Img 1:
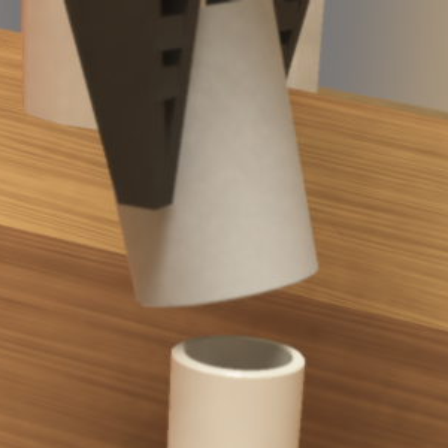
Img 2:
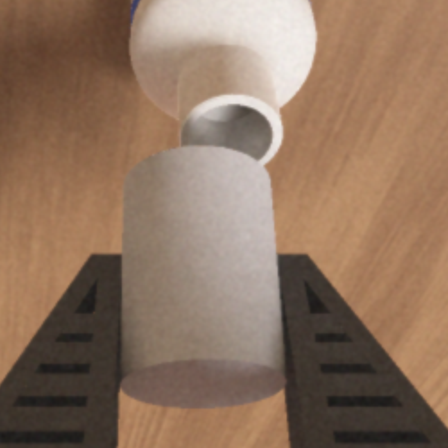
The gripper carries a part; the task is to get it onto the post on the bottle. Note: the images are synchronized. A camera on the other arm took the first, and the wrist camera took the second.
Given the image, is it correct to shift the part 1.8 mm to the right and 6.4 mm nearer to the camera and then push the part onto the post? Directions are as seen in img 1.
No. Swing the part's tail end 14° to the right and 5° nearer to the camera, pivoting on its leading end. Then make that move, and guide it straight on.

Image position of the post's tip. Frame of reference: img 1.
[238, 353]

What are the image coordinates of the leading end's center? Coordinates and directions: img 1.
[228, 285]

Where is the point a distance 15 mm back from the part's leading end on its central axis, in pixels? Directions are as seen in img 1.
[203, 161]

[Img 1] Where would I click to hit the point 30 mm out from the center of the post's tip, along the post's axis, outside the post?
[253, 97]

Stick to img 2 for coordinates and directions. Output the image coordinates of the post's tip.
[230, 138]

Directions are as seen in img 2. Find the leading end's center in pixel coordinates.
[196, 187]

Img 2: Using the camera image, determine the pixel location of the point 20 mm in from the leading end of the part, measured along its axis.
[200, 306]

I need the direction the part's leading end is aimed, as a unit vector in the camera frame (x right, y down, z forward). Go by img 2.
[-0.01, -0.91, 0.42]

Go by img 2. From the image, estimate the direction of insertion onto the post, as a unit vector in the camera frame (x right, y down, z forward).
[0.00, -0.77, 0.64]

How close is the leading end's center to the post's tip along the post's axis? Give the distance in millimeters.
6.6 mm

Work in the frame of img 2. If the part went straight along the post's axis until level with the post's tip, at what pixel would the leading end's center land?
[195, 158]

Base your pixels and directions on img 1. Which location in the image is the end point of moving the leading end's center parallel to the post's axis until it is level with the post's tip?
[225, 337]
